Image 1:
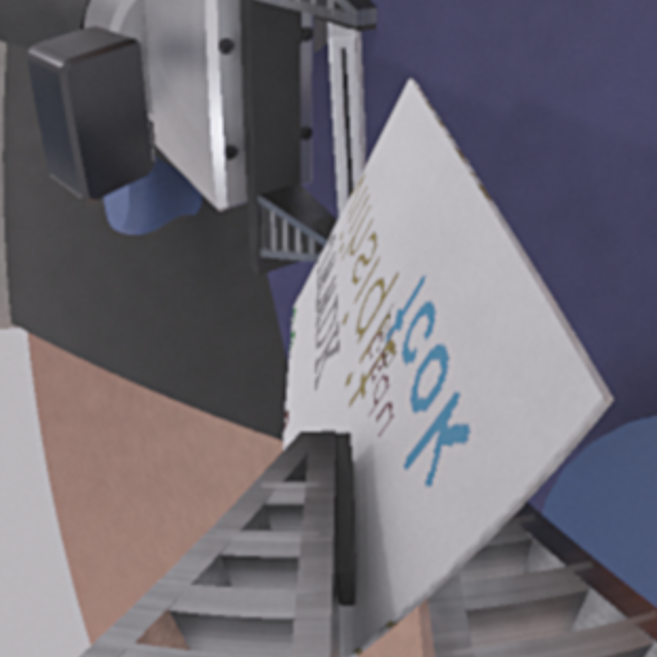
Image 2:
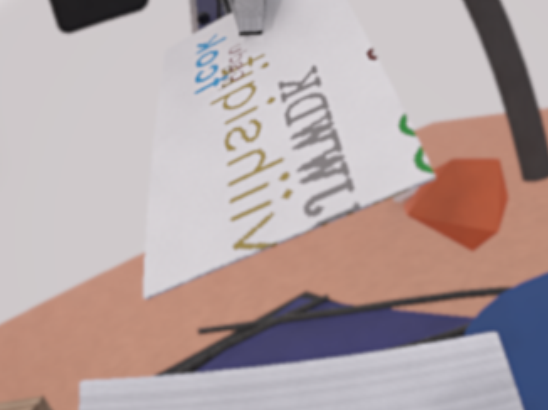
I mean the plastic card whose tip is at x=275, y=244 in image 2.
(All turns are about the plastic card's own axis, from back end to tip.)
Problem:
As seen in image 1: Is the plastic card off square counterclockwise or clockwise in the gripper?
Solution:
clockwise
